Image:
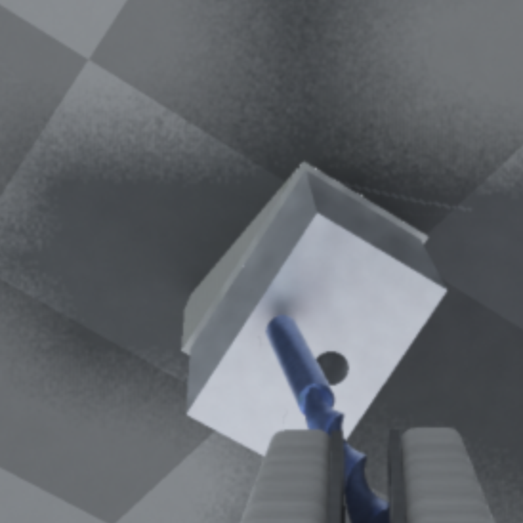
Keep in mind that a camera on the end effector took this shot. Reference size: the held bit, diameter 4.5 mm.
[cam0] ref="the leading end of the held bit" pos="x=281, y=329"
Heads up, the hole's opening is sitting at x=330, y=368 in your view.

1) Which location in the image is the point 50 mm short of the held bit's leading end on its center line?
x=363, y=497
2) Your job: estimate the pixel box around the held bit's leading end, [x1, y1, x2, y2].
[268, 317, 294, 341]
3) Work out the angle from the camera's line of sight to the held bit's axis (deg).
22°
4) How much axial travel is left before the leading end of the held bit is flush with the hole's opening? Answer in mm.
3.2 mm
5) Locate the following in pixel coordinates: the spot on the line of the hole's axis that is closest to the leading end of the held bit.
x=332, y=377
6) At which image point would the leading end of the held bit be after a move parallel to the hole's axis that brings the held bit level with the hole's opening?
x=280, y=321
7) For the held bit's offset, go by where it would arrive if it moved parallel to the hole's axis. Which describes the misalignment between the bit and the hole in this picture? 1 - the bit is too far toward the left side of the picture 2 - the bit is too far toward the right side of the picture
1
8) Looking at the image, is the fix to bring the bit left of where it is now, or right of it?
The fix is to bring it right.
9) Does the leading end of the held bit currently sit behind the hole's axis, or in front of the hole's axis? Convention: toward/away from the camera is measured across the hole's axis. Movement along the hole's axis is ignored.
In front
